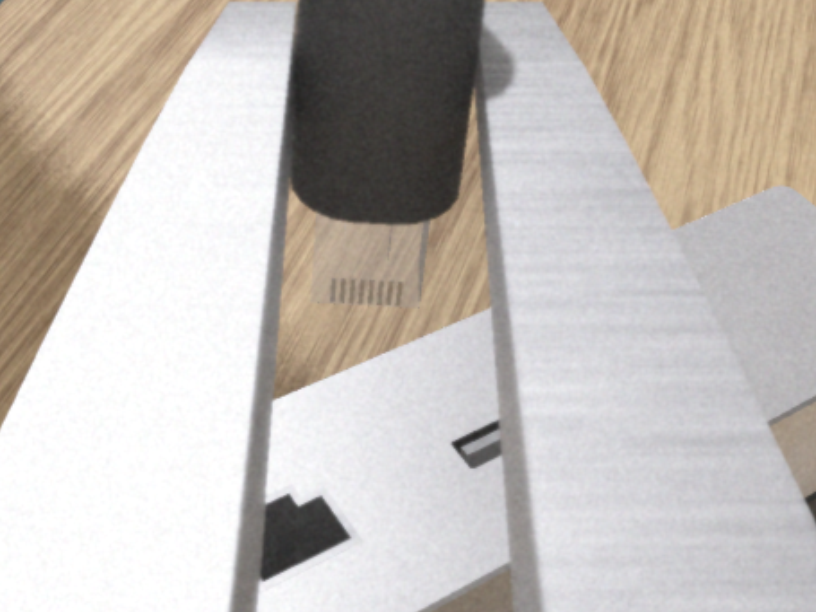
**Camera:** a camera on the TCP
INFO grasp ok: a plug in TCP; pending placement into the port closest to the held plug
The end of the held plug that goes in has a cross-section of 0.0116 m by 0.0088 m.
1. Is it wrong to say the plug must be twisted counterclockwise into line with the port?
No
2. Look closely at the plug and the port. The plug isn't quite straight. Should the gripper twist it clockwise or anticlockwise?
anticlockwise
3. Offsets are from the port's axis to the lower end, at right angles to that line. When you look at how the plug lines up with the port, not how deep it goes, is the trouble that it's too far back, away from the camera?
Yes
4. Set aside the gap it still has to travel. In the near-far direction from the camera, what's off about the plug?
It's too far from the camera.
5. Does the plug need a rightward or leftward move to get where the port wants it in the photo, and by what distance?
Leftward, 6 mm
